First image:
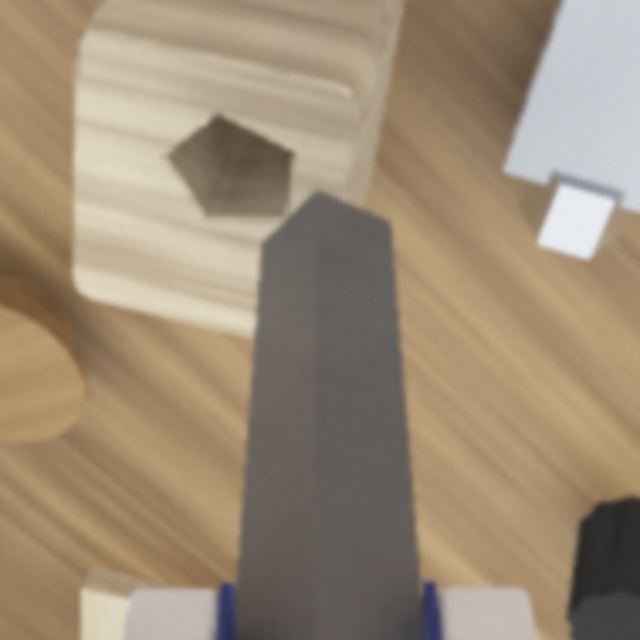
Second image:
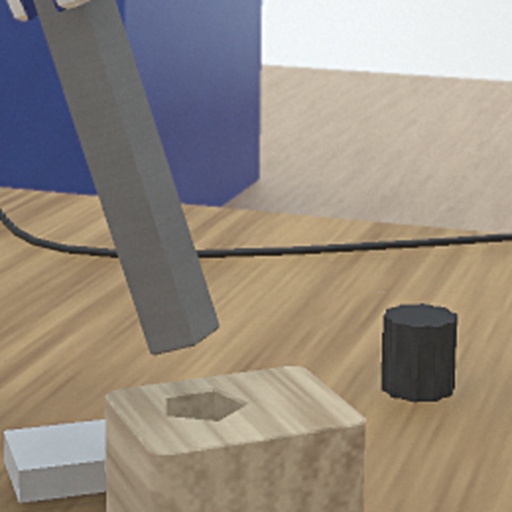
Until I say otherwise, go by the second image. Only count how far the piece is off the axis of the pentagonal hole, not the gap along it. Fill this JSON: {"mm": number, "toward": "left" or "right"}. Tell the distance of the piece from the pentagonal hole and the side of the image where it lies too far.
{"mm": 4.5, "toward": "left"}

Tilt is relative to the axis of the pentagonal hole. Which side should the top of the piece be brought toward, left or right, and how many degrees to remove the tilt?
Right, 18°

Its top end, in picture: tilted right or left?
left

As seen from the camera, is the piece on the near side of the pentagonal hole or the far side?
far

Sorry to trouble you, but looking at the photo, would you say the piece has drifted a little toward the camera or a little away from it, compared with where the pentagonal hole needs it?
away

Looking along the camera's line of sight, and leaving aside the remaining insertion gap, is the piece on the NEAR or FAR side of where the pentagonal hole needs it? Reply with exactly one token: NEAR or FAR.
FAR

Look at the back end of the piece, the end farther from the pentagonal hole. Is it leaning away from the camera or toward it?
Away

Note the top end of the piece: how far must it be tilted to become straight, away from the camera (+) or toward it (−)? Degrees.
-5°

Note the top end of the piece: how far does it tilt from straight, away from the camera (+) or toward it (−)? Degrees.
5°
